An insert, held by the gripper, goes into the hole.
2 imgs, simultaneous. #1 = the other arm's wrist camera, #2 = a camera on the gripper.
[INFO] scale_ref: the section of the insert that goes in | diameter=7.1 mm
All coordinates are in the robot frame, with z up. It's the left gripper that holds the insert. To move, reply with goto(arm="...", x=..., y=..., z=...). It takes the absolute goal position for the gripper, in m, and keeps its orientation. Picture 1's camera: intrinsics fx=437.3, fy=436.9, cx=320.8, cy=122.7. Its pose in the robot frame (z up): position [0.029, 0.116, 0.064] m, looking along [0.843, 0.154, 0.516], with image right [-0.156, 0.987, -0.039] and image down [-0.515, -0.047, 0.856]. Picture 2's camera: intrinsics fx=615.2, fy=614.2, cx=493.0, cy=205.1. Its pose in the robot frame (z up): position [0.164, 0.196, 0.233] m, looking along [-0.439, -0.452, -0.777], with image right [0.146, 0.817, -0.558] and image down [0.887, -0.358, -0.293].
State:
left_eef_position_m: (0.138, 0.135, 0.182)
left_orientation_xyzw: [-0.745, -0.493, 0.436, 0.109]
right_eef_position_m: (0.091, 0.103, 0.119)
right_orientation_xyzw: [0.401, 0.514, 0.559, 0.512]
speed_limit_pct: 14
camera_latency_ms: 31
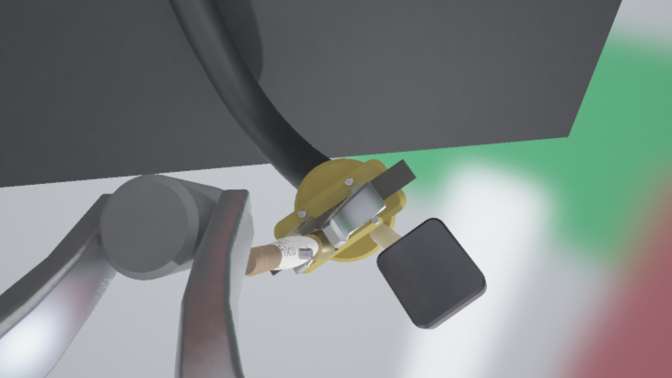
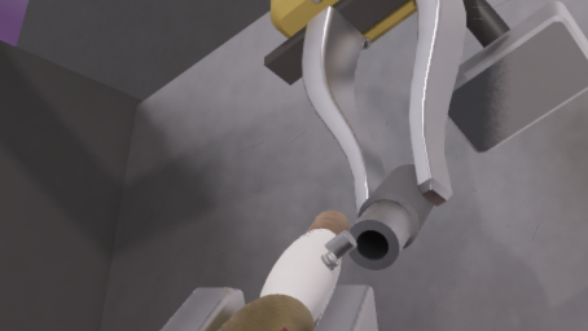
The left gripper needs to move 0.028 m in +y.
goto(arm="left", x=0.138, y=0.163, z=0.182)
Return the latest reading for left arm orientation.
[-0.745, -0.493, 0.436, 0.109]
